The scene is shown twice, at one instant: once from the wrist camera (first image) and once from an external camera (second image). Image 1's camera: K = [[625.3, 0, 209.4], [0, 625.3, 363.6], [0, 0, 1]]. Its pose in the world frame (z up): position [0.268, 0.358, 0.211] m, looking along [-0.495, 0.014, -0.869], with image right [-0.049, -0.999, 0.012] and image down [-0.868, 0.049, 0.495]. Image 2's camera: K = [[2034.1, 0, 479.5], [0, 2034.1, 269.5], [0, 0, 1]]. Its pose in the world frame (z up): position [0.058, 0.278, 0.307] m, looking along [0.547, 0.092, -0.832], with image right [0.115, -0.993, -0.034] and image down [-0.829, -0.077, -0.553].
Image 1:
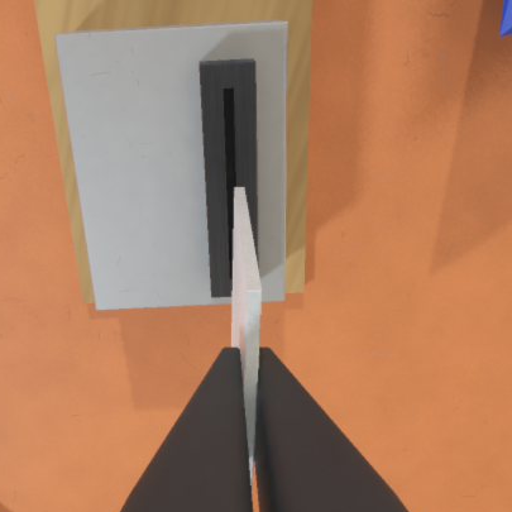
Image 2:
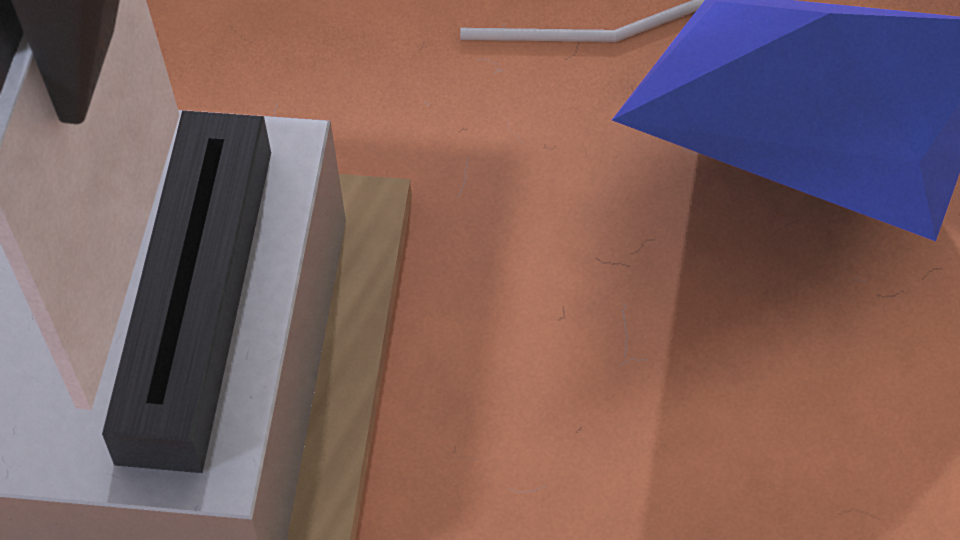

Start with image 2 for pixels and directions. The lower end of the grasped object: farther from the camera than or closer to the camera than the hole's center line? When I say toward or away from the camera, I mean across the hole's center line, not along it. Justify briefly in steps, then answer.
Image 2: leading end at (130, 255), hole at (186, 265)
Image 1: leading end at (236, 290), hole at (231, 190)
Let g be the gap along the axis, d the offset away from image 2's camera, and s the offset to the right in image 2
s ≈ -7.5 mm
In image 2 it looks 3.4 mm out along the axis: 0.58 g + 0.82 d + 0.02 s = 3.4
In image 1 it looks 22.8 mm out along the axis: 0.25 g - 0.92 d - 0.29 s = 22.8
Solving: g = 27.3 mm, d = -15.0 mm
Final answer: Closer
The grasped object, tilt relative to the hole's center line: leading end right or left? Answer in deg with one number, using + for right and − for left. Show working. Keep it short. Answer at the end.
Leading end at (130, 255)
20 mm back along its center line: (100, 174)
If it were straight, that would be at (103, 171)
The difference has a component of 3.6 px left
At about 7.7 px/mm, that's 3.6 / 7.7 = 0.5 mm
Its back end leans asin(0.5 / 20) = 1° that way, so its leading end points right
Final answer: 1
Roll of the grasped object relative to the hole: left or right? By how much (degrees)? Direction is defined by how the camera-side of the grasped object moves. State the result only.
3° left
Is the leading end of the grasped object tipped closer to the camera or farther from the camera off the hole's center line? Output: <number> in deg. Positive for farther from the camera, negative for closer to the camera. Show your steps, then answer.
If it were straight, the grasped object would be seen about 36° from end-on
It's seen about 35° from end-on
Its back end leans 36 - 35 = 1° closer to the camera, so its leading end points farther from the camera
Final answer: 1
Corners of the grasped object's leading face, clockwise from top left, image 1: (234, 186), (244, 186), (238, 377), (230, 377)
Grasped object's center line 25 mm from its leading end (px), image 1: (241, 341)
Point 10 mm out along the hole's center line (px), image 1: (233, 201)
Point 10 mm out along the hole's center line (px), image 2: (176, 229)
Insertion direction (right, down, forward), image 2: [0.03, 0.55, 0.83]
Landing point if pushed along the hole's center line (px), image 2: (162, 356)
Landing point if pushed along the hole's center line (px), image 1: (231, 251)
